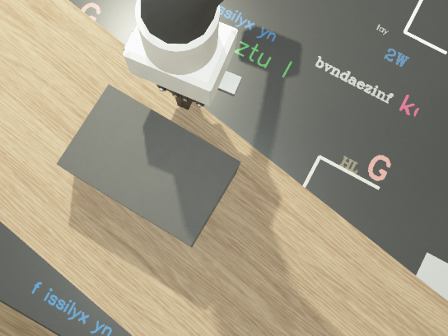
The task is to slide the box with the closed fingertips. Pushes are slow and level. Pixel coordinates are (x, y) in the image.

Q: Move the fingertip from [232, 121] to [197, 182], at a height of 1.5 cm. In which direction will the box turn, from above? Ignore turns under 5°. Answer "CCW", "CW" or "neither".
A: CW
